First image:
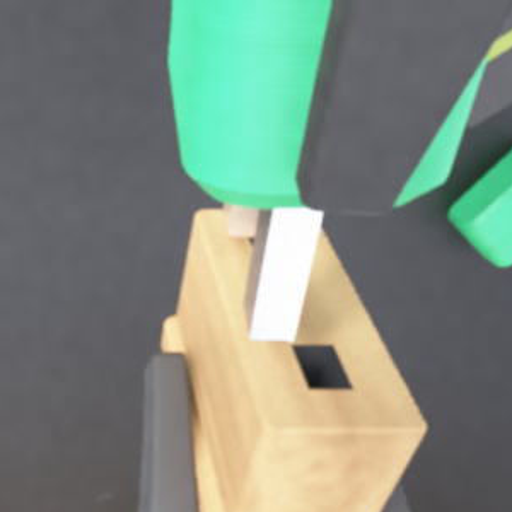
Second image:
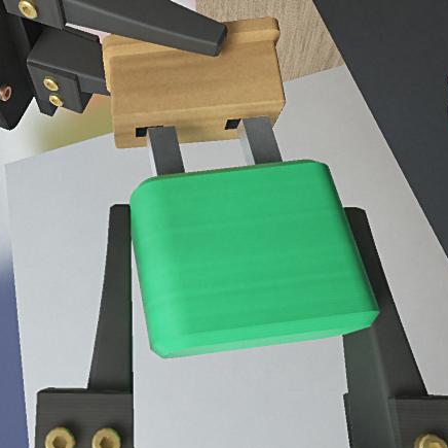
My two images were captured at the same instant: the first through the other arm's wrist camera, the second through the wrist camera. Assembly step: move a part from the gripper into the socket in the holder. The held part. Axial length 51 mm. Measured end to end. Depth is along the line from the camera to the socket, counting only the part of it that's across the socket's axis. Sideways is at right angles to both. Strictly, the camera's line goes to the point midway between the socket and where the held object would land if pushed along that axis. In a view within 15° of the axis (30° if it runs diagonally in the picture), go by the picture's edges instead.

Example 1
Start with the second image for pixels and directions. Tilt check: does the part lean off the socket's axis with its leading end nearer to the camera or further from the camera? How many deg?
Further, 1°
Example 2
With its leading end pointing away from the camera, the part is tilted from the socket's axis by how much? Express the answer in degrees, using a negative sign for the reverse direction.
1
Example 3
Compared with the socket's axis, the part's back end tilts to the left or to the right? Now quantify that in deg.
Right, 6°
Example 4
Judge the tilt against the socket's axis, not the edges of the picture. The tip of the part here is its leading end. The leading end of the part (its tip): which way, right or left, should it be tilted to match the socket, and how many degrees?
Right, 6°
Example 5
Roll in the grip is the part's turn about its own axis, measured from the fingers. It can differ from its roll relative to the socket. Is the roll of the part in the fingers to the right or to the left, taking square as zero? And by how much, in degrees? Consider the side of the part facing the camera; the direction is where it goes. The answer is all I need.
0°
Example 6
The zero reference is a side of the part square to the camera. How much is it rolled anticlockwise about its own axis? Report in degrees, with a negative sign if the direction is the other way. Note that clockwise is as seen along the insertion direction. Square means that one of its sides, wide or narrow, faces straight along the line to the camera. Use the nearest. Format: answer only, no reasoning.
-21
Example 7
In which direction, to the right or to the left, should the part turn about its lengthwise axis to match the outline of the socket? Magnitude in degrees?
Left, 7°
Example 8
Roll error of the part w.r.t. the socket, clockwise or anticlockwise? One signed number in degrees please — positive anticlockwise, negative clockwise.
-7
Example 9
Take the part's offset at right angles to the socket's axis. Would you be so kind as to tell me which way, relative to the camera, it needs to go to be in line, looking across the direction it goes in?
Away from the camera
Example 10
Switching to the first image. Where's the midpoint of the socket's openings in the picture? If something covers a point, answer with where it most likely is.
(293, 300)
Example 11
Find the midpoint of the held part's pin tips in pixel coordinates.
(252, 271)
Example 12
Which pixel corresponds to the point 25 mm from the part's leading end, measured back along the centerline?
(295, 23)
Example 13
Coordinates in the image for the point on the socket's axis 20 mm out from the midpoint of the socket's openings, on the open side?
(349, 126)
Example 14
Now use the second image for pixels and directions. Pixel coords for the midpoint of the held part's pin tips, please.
(205, 125)
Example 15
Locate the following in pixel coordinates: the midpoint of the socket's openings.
(194, 127)
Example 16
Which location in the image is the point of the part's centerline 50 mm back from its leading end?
(260, 339)
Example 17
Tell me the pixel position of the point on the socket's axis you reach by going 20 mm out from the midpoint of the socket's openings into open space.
(202, 202)
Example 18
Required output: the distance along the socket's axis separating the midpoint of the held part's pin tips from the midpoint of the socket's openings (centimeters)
0.26 cm
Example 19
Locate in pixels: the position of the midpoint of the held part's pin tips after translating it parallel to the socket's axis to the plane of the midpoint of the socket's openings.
(204, 115)
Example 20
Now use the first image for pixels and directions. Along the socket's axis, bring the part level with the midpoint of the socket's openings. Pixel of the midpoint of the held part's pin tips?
(247, 290)
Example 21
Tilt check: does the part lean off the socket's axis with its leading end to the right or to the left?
Right
